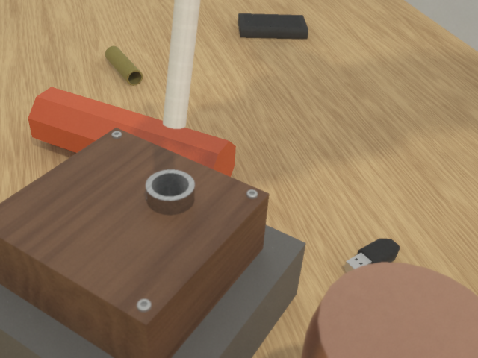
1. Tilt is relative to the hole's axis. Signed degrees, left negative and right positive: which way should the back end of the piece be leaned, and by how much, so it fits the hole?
-7°
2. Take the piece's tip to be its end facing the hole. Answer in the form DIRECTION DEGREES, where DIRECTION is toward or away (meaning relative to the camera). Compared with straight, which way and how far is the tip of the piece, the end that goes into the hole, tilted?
toward 11
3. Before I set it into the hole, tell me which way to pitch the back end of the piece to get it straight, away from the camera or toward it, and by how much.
Toward the camera by 11°
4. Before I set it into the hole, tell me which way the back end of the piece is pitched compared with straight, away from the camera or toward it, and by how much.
Away from the camera by 11°
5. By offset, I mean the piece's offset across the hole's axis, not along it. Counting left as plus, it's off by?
-2.3 mm
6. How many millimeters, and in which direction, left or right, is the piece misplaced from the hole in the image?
2.3 mm, right
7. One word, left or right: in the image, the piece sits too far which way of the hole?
right
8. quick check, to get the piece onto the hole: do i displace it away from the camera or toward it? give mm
toward the camera, 3.4 mm
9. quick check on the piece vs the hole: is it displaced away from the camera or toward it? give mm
away from the camera, 3.4 mm
